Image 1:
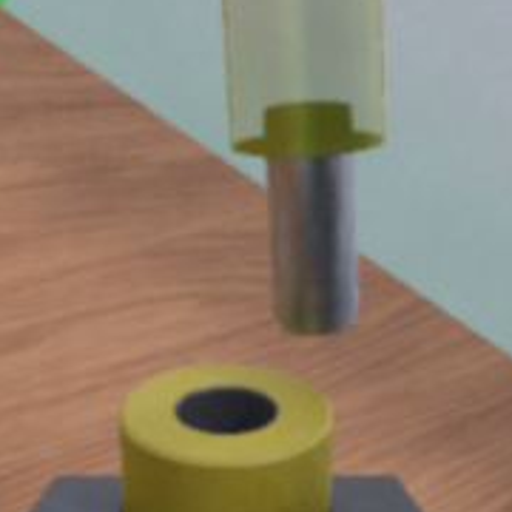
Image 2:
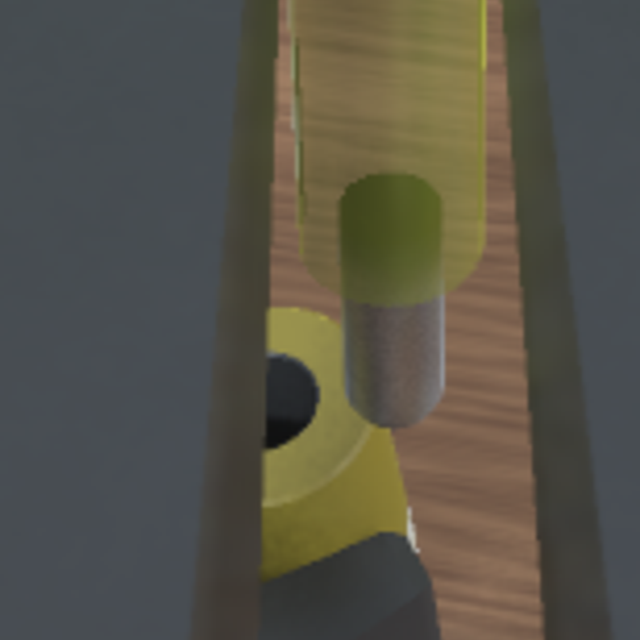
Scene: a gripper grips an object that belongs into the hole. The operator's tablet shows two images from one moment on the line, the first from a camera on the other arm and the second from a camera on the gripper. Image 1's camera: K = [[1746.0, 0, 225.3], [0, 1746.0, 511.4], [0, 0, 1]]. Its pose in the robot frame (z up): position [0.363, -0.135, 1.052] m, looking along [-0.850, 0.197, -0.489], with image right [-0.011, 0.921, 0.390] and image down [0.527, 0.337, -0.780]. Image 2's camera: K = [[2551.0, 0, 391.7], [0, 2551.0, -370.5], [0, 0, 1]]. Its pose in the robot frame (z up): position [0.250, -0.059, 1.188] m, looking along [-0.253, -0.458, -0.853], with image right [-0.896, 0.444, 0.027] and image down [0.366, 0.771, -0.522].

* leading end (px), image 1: [316, 326]
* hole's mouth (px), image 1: [226, 409]
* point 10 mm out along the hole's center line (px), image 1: [226, 303]
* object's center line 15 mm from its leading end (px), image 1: [309, 157]
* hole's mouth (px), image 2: [261, 401]
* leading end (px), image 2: [393, 397]
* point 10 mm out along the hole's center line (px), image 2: [238, 322]
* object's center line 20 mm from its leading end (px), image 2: [390, 199]
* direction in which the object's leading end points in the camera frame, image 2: [0.01, 0.86, 0.50]
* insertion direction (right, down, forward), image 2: [0.14, 0.78, 0.61]
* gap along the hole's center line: 4.0 mm
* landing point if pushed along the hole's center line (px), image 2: [401, 428]
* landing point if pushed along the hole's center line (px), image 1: [315, 366]
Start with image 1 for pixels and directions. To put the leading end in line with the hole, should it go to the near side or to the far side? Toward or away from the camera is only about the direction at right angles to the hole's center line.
near side
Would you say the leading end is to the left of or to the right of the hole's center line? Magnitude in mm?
7.8 mm right
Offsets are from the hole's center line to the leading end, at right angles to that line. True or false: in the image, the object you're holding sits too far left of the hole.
False
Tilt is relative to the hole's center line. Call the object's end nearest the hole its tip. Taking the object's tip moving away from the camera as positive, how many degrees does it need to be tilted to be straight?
10°
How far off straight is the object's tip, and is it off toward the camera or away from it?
10°, toward the camera
